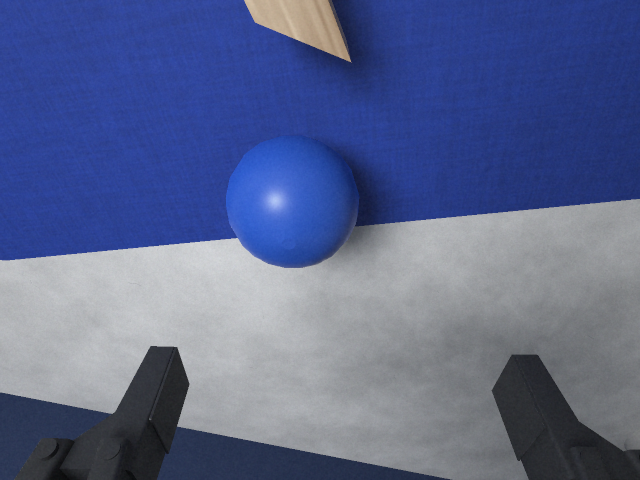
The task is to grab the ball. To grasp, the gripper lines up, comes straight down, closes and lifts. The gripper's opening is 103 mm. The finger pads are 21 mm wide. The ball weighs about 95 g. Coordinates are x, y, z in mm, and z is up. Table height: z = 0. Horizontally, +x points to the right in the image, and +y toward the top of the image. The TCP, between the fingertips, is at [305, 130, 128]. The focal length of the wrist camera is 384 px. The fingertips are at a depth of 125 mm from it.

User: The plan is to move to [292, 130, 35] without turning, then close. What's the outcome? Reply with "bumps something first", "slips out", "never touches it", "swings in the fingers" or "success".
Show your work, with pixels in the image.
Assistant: Open fingertips: [210, 206] and [409, 211]
Their height above the table: 35 mm
Way in: clear.
The fingers overlap it by 32 mm from their tips.
Width at the pads: 65 mm
Once gripped, the pads press on it head-on.
Weight: about 95 g
Center of mass: [293, 202], 3 mm horizontally from the middle of where it's gripped
The pads can hold that.
Answer: success
